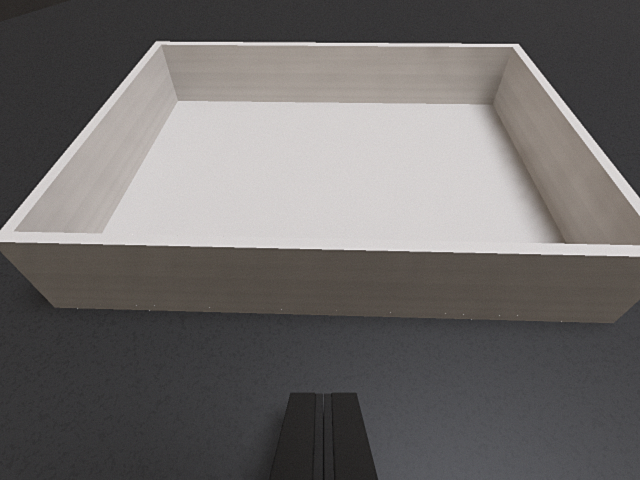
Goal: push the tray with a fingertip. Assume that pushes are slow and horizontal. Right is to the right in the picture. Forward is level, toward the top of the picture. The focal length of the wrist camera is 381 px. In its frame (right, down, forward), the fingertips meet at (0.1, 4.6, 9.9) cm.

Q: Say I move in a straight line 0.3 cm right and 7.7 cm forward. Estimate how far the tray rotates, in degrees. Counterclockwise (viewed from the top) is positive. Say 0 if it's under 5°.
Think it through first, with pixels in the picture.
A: The push goes from (323, 417) to (329, 211).
In the picture, it goes mostly up.
The center of mass is at (331, 163).
The push's line passes through the center of mass.
Pushing up, through the center of mass, slides it with almost no turn.
Answer: 0

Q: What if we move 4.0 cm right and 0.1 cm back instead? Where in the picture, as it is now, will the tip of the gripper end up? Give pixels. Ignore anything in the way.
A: (477, 420)
